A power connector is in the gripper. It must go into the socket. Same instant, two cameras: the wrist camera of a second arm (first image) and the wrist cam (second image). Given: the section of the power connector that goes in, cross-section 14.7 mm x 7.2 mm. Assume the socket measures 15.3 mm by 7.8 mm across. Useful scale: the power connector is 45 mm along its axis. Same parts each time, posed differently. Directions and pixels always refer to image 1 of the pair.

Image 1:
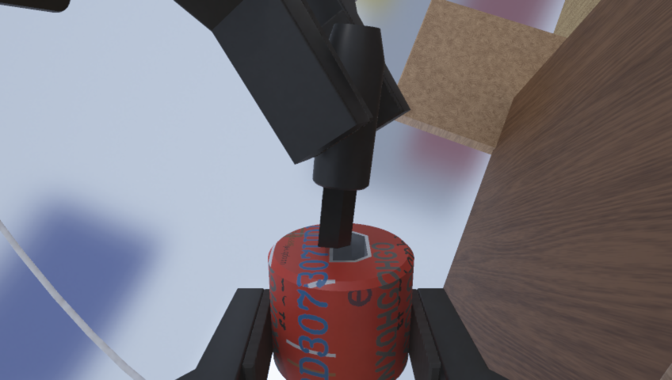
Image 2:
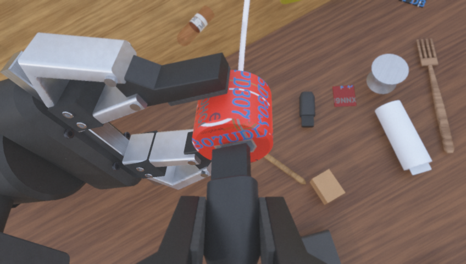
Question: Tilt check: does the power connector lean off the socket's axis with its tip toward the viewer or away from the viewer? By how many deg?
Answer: 0 deg
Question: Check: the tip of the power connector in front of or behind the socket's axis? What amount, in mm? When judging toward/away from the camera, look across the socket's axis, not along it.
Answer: 0.3 mm in front
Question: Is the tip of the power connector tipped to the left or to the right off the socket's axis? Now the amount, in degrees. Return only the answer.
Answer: 6 deg left
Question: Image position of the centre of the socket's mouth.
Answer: (349, 245)
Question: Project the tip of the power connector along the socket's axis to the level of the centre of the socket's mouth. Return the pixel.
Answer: (334, 246)

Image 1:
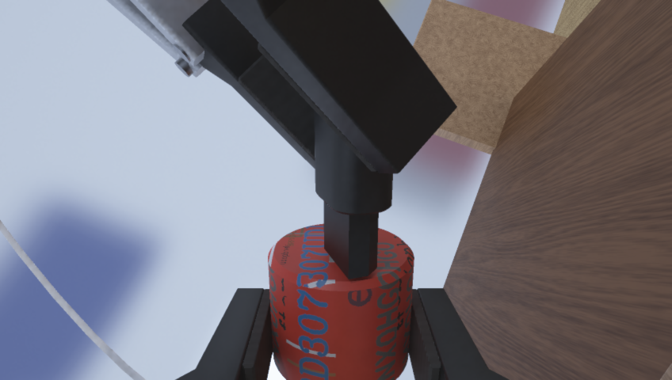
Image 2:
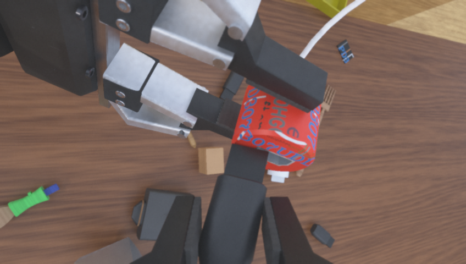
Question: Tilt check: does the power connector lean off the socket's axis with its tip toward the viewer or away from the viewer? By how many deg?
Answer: 0 deg
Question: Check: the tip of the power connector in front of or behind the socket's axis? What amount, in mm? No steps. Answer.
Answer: 9.6 mm in front
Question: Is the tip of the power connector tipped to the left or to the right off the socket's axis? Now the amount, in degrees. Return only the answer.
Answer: 0 deg
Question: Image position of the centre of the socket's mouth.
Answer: (349, 245)
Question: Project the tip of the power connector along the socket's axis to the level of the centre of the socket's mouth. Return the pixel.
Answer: (351, 264)
